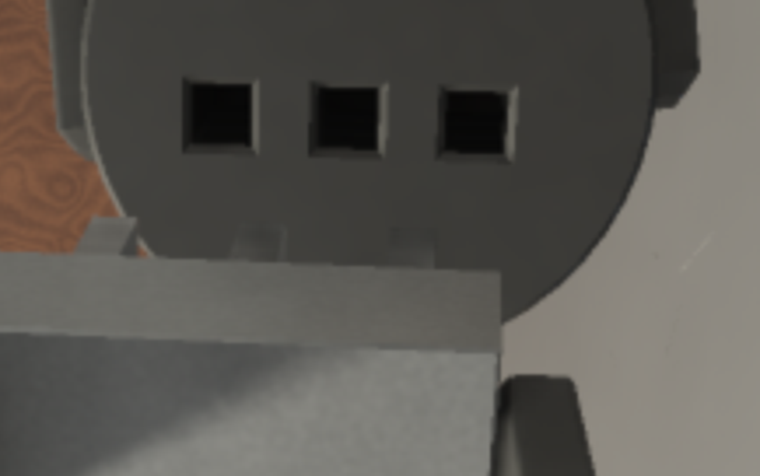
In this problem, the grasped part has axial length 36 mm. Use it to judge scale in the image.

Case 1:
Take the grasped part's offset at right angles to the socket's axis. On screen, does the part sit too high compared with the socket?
No

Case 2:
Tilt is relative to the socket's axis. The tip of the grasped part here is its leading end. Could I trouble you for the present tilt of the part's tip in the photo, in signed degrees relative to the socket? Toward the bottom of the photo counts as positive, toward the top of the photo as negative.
-5.3°

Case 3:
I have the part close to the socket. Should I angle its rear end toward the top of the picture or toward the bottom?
Top

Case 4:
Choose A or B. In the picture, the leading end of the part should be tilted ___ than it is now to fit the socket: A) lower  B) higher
A

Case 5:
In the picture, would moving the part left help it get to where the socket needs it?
No

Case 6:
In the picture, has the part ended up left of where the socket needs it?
Yes

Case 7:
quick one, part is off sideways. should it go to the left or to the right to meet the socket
to the right
